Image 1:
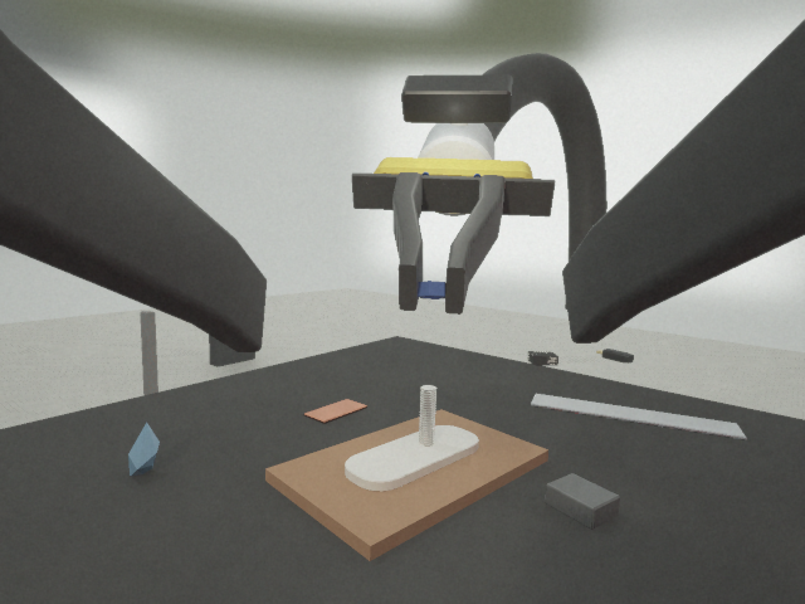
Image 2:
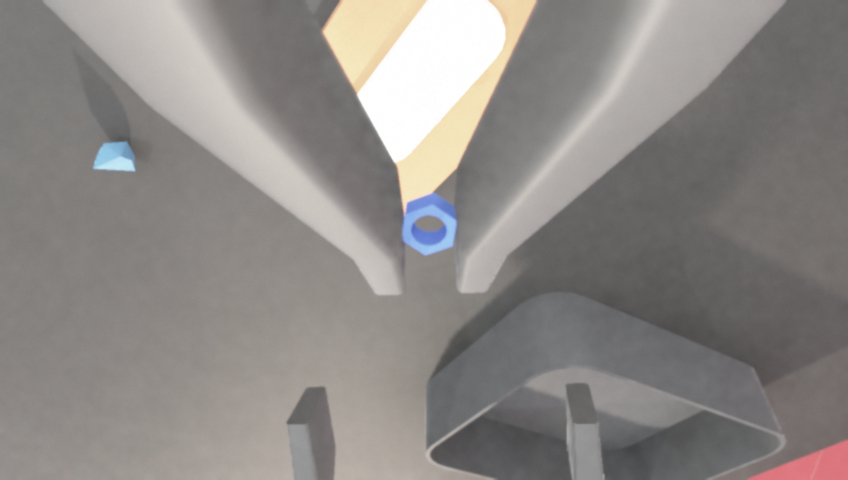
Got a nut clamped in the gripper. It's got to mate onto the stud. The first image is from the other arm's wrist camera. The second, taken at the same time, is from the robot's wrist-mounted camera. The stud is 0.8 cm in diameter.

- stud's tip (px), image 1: (428, 387)
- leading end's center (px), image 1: (432, 297)
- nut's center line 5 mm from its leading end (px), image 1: (432, 287)
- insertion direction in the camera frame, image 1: [-0.03, 0.99, 0.15]
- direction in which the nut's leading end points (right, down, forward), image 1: [-0.04, 0.99, -0.11]
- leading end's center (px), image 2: (429, 217)
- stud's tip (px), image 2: (428, 116)
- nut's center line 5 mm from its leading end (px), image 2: (429, 226)
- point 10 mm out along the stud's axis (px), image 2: (428, 135)
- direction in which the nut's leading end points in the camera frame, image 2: [0.05, -0.53, 0.85]
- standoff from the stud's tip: 43.9 mm
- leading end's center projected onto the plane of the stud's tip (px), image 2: (428, 118)
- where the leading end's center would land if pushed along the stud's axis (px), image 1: (428, 388)
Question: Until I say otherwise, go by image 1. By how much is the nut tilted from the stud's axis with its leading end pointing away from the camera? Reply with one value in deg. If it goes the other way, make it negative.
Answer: -15
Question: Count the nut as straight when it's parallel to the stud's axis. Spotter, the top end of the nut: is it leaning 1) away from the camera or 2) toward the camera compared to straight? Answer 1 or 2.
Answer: 1
